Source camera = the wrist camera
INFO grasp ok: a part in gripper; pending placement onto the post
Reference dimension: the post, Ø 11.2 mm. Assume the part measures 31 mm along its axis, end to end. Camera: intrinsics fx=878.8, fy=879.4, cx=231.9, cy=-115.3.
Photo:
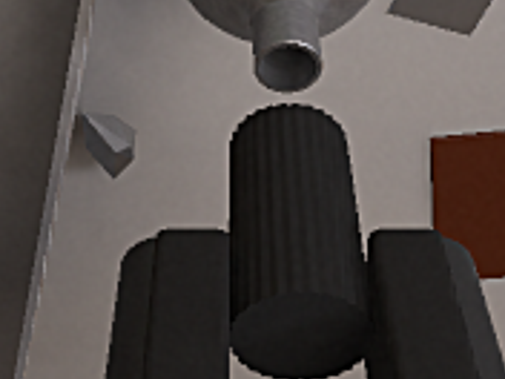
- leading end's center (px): (288, 146)
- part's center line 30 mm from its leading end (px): (300, 331)
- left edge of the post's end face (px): (253, 70)
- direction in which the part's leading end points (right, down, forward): [0.00, -0.49, 0.87]
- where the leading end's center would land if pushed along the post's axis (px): (284, 91)
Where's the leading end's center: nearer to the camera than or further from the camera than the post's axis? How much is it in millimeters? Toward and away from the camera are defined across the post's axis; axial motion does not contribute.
further, 5.0 mm
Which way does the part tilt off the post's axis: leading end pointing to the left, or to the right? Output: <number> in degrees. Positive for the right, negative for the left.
0
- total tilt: 1°
